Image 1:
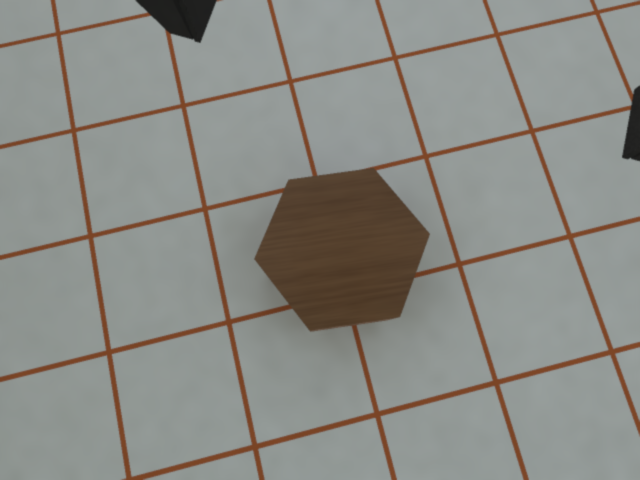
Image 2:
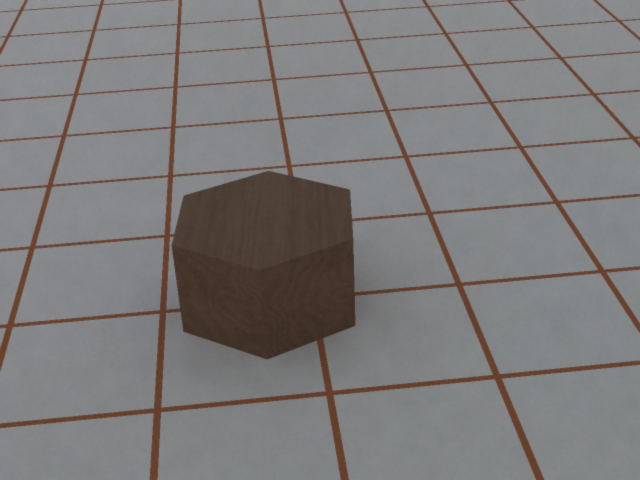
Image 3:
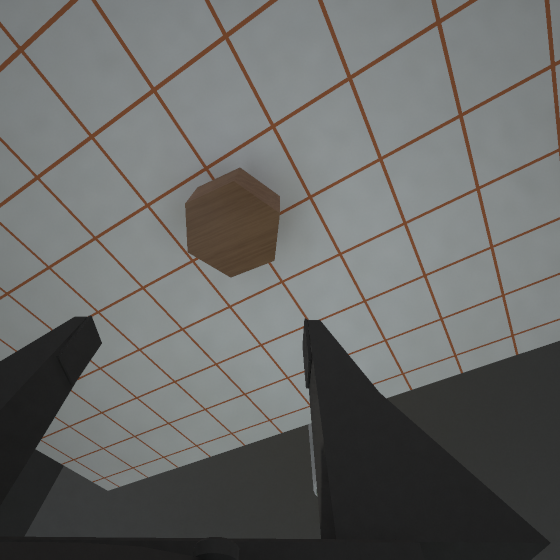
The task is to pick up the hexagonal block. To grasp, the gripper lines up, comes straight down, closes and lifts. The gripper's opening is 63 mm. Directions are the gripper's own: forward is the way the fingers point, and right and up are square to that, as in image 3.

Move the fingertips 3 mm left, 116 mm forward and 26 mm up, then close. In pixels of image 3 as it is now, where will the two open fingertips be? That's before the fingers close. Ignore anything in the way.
[178, 159] and [289, 161]

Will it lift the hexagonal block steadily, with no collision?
No

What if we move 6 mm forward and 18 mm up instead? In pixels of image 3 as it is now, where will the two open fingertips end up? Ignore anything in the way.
[89, 267] and [305, 271]

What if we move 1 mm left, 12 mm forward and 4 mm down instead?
[115, 315] and [298, 318]

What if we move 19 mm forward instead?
[123, 294] and [300, 296]
